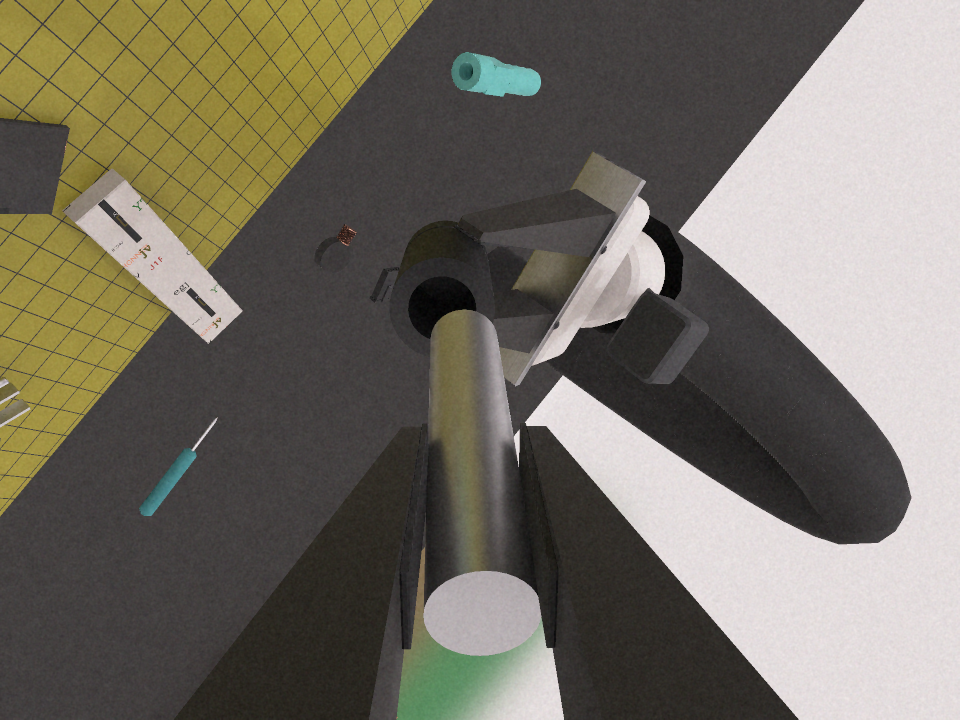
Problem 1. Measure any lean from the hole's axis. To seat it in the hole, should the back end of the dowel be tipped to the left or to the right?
left

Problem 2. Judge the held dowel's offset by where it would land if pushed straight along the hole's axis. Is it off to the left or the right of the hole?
right

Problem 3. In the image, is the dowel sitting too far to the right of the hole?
Yes

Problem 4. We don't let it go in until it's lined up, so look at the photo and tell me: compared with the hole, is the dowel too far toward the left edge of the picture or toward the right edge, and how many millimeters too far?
Toward the right edge, 5 mm

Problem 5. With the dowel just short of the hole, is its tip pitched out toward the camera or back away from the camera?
Out toward the camera

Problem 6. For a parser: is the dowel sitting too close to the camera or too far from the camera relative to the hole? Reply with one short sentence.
It is too close to the camera.

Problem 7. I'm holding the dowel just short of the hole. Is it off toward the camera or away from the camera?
It's off toward the camera.
